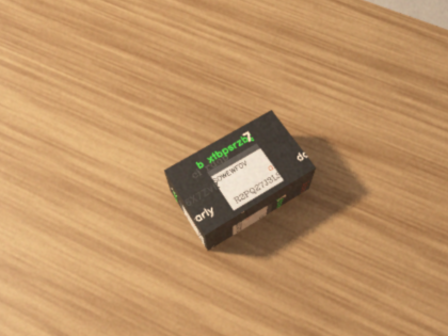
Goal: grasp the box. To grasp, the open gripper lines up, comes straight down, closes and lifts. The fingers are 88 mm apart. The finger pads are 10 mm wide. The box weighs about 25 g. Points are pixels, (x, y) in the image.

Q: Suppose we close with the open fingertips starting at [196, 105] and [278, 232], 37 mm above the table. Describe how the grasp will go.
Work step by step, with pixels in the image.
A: Way in: clear.
Between the pads: nothing. They close 6 mm short of it.
Answer: The fingers miss it, and close on air.
